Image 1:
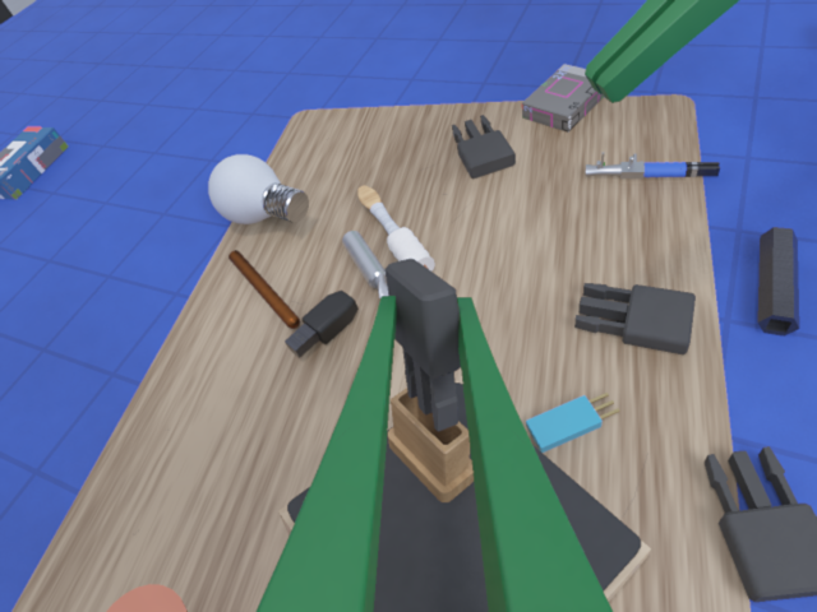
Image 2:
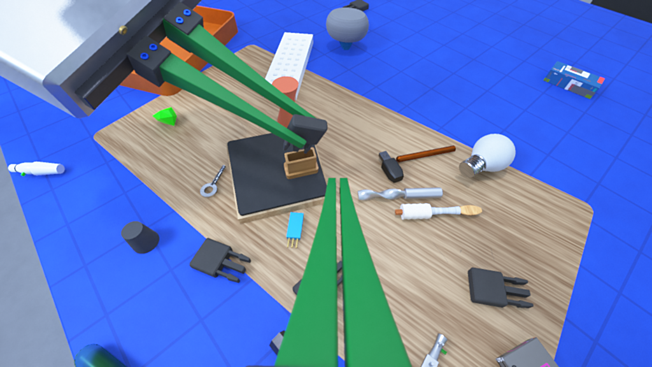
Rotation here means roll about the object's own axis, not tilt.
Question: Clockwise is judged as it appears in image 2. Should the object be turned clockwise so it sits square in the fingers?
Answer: Yes
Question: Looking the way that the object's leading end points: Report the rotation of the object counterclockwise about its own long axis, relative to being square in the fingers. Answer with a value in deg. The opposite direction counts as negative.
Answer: 26
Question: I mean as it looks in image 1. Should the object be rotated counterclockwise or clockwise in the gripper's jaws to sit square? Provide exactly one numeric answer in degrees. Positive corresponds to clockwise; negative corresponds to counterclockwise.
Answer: 26
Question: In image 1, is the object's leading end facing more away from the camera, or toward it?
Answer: Away
